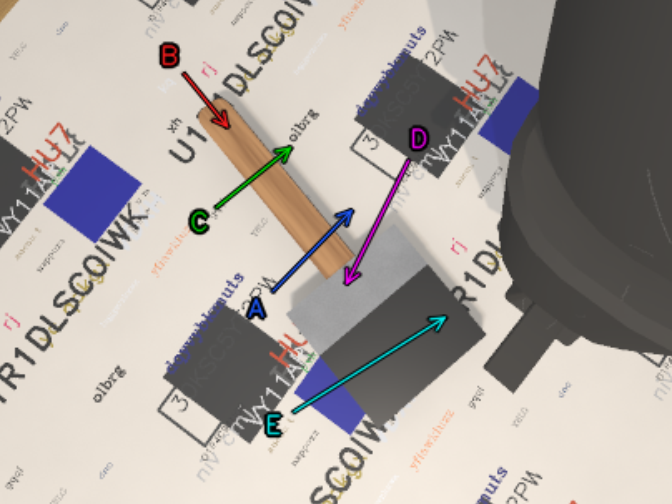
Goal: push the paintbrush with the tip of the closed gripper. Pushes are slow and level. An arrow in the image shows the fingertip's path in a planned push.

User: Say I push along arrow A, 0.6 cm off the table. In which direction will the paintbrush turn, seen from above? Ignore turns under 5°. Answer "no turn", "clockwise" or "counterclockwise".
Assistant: clockwise
